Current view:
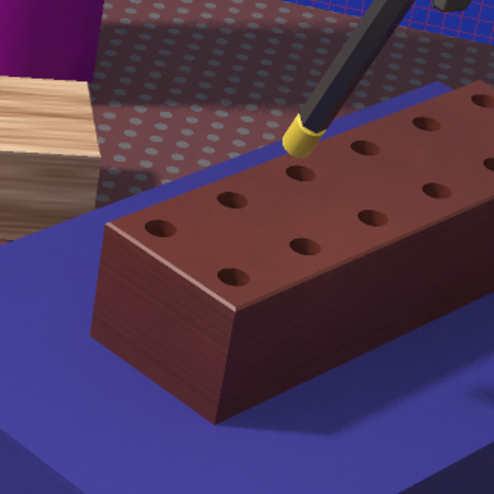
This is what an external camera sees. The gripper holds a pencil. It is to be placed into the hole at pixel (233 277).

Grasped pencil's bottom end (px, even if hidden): (295, 146)
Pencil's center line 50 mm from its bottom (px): (368, 38)
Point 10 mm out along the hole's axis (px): (238, 248)
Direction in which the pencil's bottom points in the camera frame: [-0.36, 0.47, 0.81]
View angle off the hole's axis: 58.0°
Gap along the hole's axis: 38.6 mm
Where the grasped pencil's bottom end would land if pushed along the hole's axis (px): (273, 259)
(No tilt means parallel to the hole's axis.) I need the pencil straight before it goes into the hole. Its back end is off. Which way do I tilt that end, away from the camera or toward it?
Away from the camera.
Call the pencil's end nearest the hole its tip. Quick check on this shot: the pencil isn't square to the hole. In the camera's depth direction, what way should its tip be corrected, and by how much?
Toward the camera, 19.7°
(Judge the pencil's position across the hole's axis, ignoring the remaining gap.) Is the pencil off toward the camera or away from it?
away
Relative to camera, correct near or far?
Near
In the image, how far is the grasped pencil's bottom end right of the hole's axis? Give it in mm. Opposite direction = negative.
10.8
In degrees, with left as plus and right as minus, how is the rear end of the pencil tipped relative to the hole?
-15.9°
